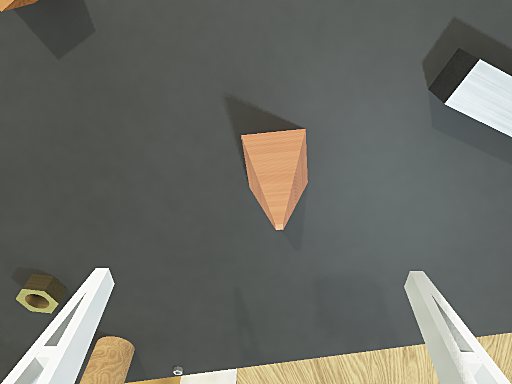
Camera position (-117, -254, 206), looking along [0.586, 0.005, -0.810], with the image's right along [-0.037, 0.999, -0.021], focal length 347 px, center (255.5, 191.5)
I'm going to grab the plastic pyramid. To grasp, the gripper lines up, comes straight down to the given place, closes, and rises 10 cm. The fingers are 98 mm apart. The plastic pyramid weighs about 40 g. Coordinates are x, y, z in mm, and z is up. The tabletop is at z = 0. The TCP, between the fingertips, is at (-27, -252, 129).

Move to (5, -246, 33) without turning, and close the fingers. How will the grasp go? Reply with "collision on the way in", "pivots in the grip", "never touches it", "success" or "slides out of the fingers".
success

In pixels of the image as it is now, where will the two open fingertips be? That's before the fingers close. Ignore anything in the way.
(187, 187) and (348, 187)

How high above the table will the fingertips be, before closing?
33 mm

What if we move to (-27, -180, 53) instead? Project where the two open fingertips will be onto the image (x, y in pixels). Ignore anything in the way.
(304, 165) and (497, 165)

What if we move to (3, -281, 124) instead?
(57, 312) and (305, 315)

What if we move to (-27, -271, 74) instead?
(113, 180) and (325, 181)

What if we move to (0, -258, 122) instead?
(115, 306) and (364, 308)
